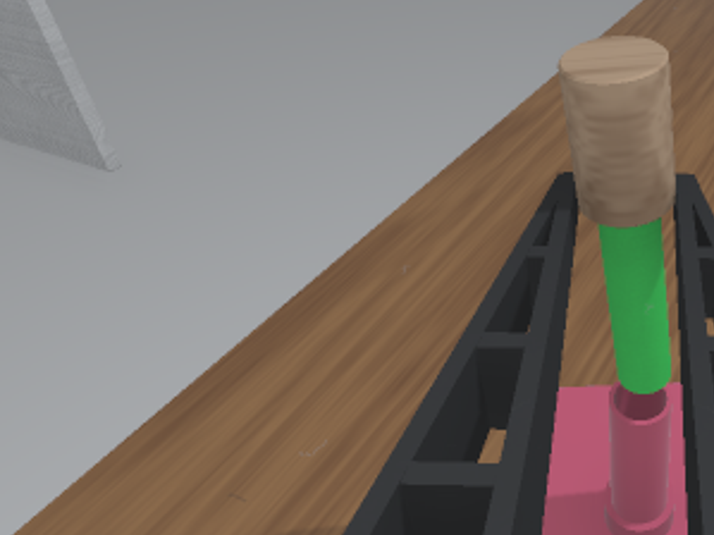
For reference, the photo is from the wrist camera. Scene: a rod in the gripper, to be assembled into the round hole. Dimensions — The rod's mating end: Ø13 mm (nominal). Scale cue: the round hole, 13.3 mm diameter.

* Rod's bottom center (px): (644, 372)
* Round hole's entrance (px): (640, 398)
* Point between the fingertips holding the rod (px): (626, 190)
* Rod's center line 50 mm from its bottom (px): (627, 204)
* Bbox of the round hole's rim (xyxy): [613, 377, 667, 420]
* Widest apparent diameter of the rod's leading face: 54 px
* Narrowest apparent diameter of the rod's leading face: 42 px
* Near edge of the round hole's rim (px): (639, 420)
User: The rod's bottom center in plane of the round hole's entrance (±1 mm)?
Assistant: No
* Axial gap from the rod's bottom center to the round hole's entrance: 9 mm
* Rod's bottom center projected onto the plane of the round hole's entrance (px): (644, 398)
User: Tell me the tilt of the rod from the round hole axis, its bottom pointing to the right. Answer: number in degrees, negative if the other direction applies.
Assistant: +4
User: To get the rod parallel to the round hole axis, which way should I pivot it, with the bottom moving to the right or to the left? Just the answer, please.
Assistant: Left
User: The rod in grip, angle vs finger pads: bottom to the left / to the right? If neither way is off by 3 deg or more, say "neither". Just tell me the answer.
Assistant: Right
